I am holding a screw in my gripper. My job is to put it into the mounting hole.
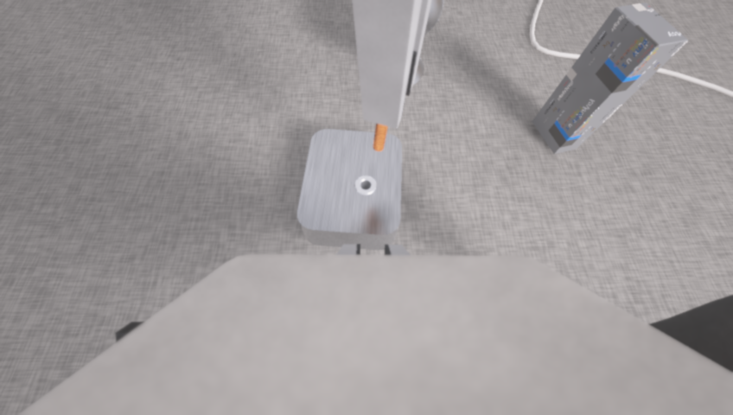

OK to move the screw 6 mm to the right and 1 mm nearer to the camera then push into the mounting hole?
No. That move goes the wrong way. Tilt the screw's tail end 2.5° to the left and 3.9° nearer to the camera, pivoting on its bottom. Shift the screw 6 mm to the left and 1 mm nearer to the camera. Then slide it straight in.

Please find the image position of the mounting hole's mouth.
(365, 184)

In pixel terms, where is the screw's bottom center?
(378, 147)

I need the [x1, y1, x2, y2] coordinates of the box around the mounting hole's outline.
[360, 179, 371, 189]

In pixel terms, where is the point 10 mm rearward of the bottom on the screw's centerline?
(380, 134)

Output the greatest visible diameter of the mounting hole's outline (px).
11

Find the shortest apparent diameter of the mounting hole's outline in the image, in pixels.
9

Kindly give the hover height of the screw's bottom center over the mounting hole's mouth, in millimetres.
38

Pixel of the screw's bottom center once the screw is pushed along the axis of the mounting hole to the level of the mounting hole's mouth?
(374, 184)

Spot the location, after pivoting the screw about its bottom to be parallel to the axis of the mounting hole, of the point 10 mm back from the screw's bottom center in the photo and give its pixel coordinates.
(379, 135)
